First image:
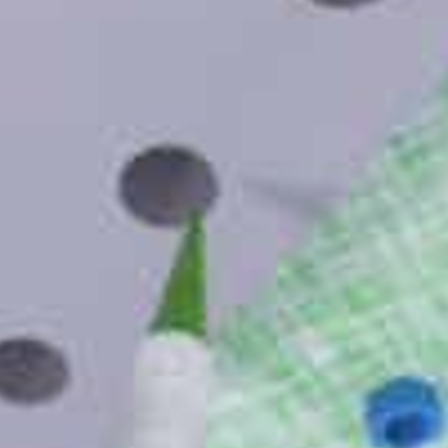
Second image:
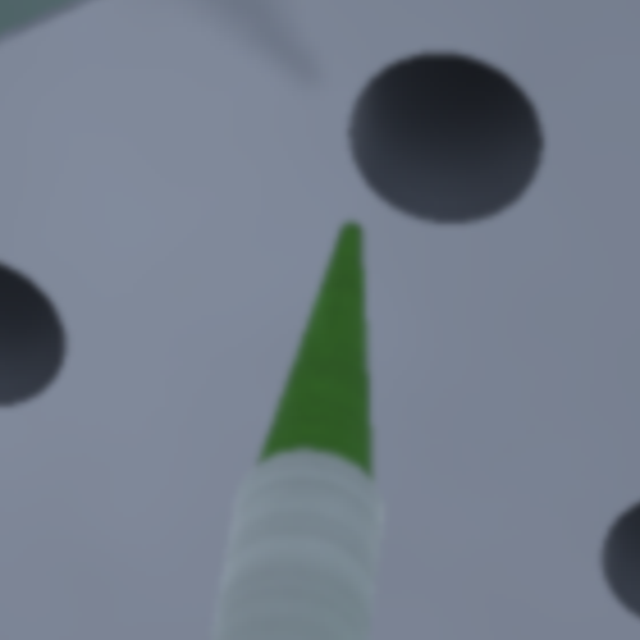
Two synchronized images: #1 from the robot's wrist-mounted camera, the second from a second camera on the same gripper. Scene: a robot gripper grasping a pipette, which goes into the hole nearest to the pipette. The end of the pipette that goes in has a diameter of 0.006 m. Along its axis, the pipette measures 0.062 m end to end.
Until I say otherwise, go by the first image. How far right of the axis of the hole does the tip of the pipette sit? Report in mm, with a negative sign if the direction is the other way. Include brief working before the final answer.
Leading end at (196, 215), hole at (168, 188)
Gap along the axis ≈ 8.3 mm
Pushed straight in, it lands at (196, 167)
Its miss has a component of 27.9 px right
Scale that way ≈ 9.59 px/mm
Offset = 27.9 / 9.59 = 2.9 mm
Answer: 2.9
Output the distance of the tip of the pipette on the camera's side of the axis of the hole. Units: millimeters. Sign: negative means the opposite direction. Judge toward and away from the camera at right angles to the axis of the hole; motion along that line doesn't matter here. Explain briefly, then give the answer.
The first image: leading end at (196, 215), hole at (168, 188)
The second image: leading end at (351, 230), hole at (445, 139)
Let g be the gap along the axis, d the offset away from the first image's camera, and s the offset to the right in the first image
s ≈ 2.9 mm
In the first image it looks 2.7 mm out along the axis: 0.58 g + 0.81 d - 0.01 s = 2.7
In the second image it looks 5.7 mm out along the axis: 0.52 g - 0.82 d - 0.25 s = 5.7
Solving: g = 8.3 mm, d = -2.6 mm
Answer: 2.6
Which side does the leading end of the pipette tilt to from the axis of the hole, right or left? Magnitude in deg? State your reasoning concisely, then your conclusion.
Leading end at (196, 215)
30 mm back along its center line: (165, 417)
If it were straight, that would be at (195, 423)
The difference has a component of 29.4 px left
At about 11.5 px/mm, that's 29.4 / 11.5 = 2.6 mm
Its rear end leans asin(2.6 / 30) = 5° that way, so its leading end points right
Answer: 5° right
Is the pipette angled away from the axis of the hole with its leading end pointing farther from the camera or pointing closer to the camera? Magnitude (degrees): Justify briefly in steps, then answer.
If it were straight, the pipette would be seen about 37° from end-on
It's seen about 36° from end-on
Its rear end leans 37 - 36 = 1° closer to the camera, so its leading end points farther from the camera
Answer: 1° farther
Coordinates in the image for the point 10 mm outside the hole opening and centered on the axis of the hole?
(166, 246)
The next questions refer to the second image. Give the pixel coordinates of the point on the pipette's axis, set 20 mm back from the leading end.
(315, 474)
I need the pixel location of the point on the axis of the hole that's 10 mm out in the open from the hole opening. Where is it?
(420, 238)
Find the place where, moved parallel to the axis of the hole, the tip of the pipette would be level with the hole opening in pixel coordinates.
(375, 149)
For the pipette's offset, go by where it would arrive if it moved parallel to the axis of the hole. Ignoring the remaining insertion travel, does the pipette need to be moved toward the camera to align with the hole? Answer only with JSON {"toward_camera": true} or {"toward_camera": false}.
{"toward_camera": true}
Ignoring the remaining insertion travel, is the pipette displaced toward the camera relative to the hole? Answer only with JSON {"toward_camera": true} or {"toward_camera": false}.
{"toward_camera": false}
